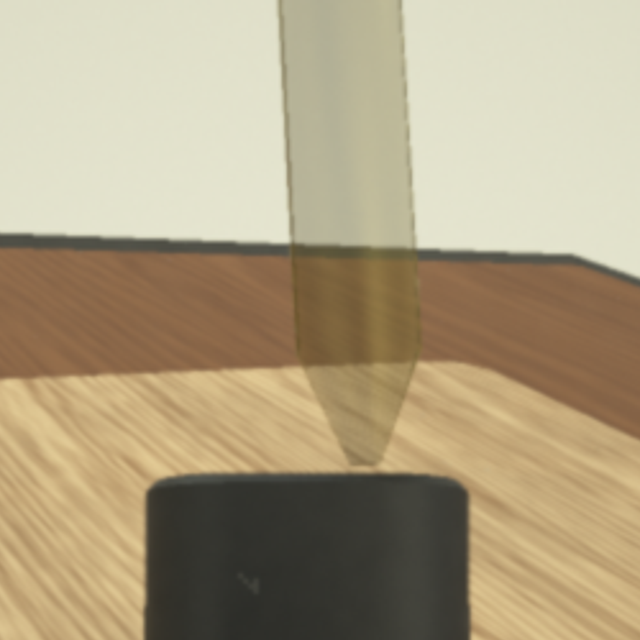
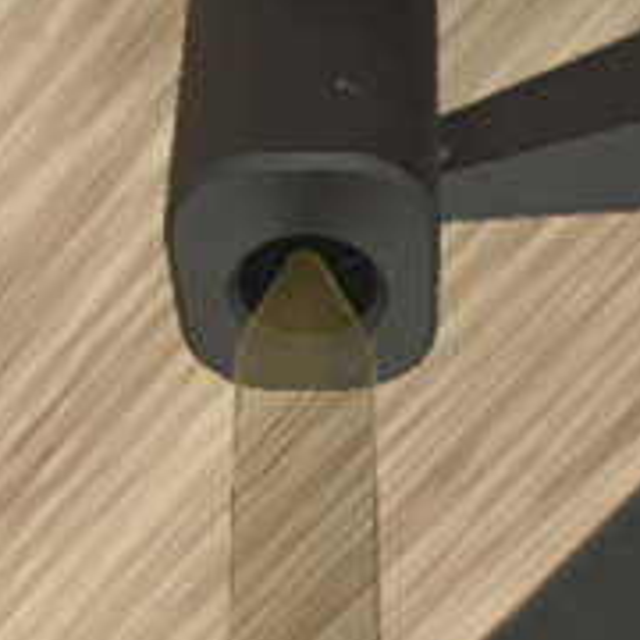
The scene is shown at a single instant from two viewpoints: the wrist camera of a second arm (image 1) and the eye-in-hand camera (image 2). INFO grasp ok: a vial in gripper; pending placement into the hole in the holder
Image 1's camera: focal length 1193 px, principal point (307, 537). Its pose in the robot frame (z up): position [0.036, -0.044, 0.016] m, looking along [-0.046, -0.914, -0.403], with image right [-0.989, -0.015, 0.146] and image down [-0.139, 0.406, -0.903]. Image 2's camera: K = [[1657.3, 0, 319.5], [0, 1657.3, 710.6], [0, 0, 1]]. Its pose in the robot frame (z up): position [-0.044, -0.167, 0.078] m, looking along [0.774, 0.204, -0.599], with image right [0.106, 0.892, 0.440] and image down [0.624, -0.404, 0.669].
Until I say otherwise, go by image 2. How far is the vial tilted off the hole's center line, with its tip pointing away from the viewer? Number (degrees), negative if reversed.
-3
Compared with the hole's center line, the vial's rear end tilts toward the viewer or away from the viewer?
Away
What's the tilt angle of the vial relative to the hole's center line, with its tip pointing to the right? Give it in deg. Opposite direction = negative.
-2
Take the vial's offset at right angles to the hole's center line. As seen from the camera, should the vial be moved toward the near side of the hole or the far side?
far
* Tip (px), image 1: (365, 464)
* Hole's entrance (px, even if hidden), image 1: (298, 487)
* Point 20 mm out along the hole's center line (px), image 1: (298, 233)
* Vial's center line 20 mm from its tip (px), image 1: (351, 208)
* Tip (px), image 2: (304, 261)
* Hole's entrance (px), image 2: (307, 295)
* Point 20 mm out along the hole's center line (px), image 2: (297, 506)
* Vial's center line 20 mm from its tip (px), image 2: (304, 488)
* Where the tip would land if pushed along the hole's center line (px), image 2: (305, 244)
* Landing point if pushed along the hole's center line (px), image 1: (365, 487)
